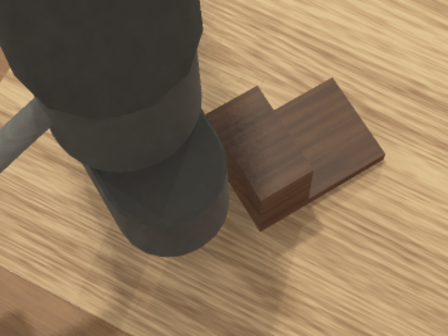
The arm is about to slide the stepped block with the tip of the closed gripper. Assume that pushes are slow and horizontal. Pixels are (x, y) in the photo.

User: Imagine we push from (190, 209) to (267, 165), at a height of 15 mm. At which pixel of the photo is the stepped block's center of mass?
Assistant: (271, 156)

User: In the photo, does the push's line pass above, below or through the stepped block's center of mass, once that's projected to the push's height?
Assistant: Through it

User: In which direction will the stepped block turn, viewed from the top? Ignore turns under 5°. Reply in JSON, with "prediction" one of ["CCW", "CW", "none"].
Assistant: {"prediction": "none"}
